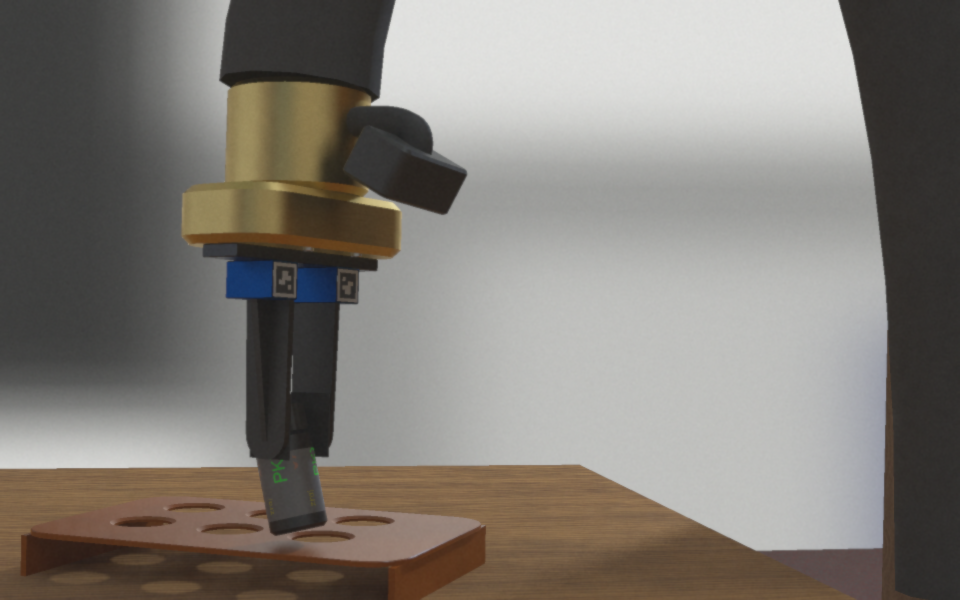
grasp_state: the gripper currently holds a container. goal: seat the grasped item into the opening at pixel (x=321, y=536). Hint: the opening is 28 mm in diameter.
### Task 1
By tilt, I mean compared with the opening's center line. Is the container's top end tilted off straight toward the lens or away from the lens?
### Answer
Away from the lens, 10 degrees.

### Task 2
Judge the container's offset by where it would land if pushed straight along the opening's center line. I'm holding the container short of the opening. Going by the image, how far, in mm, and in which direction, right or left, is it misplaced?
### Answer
9.9 mm, left

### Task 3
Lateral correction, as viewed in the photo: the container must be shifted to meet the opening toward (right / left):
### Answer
Right

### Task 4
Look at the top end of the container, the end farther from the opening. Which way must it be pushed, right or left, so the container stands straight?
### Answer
Right

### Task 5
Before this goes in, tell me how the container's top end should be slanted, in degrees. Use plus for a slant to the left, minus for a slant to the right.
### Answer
-12°

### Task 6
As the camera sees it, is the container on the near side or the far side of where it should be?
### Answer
the near side

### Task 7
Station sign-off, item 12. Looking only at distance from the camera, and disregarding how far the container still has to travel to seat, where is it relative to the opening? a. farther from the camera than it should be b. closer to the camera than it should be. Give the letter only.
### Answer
b
